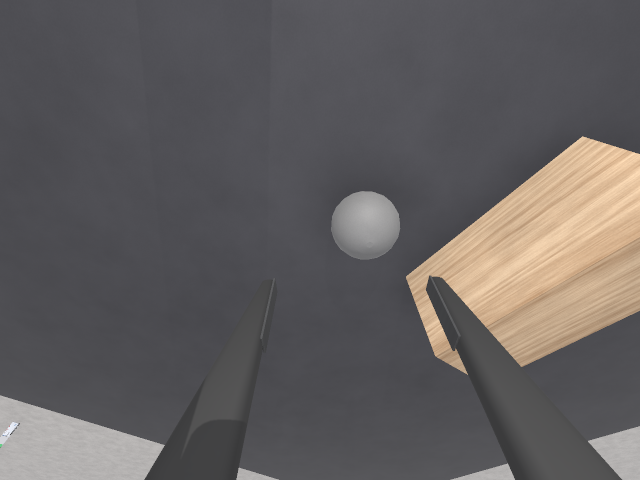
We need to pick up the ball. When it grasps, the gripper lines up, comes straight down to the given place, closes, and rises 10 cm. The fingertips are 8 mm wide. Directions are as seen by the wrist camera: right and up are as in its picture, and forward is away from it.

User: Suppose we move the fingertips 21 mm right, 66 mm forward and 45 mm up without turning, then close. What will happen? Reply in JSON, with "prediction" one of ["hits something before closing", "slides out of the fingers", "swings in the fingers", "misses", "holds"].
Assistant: {"prediction": "slides out of the fingers"}
